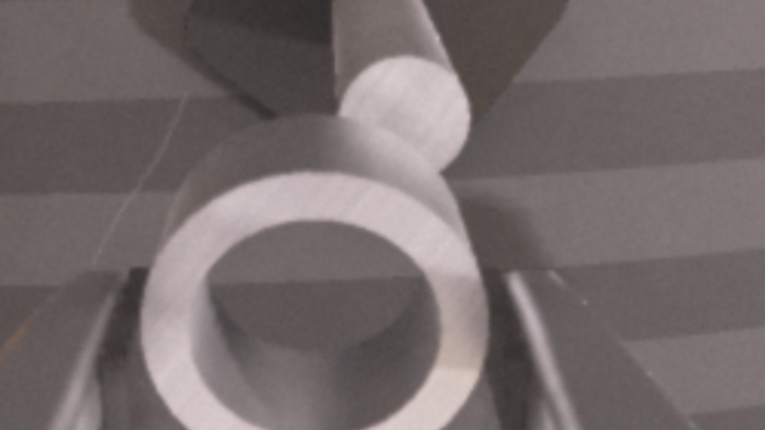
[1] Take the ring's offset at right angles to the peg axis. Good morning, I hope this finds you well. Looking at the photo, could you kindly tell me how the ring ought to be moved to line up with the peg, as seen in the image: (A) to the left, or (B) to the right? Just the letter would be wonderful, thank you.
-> B
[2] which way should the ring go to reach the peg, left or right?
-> right
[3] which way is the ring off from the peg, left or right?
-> left
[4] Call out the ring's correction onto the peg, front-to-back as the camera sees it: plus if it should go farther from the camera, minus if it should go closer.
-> -13 mm
